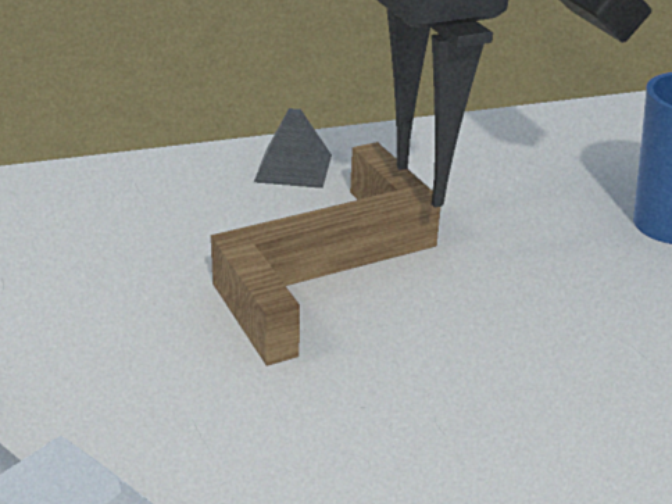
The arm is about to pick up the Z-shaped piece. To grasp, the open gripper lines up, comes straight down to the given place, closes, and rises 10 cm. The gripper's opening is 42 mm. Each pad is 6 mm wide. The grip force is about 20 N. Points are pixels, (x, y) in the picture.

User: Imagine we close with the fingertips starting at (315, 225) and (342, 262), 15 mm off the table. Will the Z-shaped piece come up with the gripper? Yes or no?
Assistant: Yes
